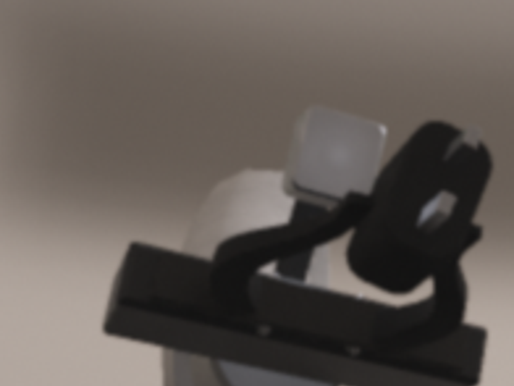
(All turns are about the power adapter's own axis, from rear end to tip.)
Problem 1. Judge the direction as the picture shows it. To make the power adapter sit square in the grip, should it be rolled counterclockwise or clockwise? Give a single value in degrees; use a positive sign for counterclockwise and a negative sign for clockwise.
11.8
